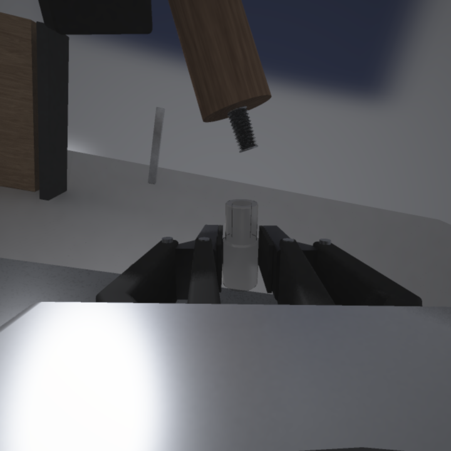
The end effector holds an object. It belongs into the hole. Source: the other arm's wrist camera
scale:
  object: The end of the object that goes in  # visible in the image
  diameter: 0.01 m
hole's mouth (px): (241, 203)
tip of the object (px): (248, 149)
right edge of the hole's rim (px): (251, 203)
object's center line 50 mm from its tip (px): (215, 39)
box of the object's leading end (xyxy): [239, 146, 258, 153]
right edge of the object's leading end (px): (258, 146)
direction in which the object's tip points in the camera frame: [0.31, 0.93, 0.20]
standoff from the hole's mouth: 27.6 mm
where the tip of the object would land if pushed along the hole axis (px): (247, 204)
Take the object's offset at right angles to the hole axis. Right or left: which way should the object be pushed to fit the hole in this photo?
It should be pushed to the left.
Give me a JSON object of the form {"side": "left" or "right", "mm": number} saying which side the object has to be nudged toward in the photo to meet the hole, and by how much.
{"side": "left", "mm": 2.7}
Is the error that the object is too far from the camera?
No
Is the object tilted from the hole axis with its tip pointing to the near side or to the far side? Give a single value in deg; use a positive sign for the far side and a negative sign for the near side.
-7
